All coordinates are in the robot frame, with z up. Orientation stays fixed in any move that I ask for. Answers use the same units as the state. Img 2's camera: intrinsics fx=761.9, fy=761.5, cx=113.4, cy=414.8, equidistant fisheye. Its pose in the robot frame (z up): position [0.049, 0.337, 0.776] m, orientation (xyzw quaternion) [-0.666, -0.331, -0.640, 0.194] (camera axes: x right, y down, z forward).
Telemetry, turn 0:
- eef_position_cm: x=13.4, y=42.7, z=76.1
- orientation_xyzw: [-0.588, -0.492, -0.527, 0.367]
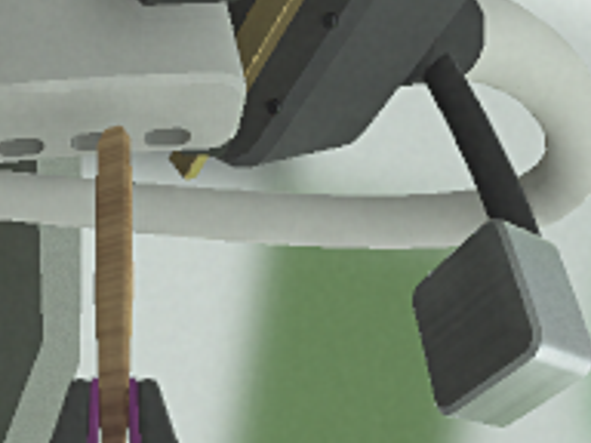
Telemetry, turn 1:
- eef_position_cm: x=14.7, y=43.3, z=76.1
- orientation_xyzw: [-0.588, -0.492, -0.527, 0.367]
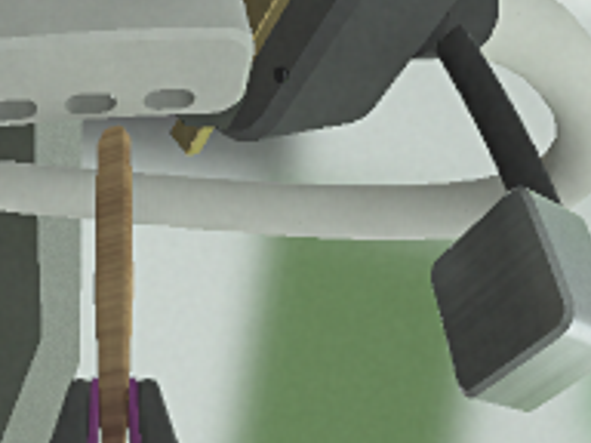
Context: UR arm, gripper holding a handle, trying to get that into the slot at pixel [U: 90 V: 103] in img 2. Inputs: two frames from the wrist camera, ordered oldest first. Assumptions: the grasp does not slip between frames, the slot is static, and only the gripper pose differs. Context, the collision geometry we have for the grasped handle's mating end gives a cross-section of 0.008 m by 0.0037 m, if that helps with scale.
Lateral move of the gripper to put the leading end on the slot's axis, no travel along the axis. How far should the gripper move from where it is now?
x=-0.3, y=-0.3, z=-0.4

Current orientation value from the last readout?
[-0.588, -0.492, -0.527, 0.367]

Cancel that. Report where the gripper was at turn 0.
x=13.4, y=42.7, z=76.1
